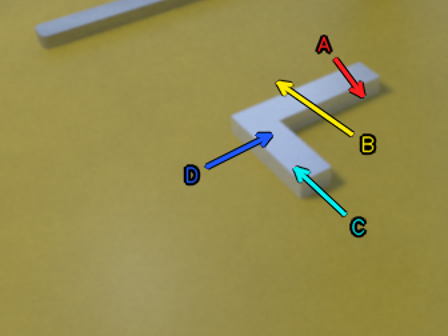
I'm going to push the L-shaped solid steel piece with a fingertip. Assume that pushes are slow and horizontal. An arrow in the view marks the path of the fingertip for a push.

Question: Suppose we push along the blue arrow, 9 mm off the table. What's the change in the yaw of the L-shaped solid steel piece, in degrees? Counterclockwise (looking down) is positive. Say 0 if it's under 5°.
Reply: 0
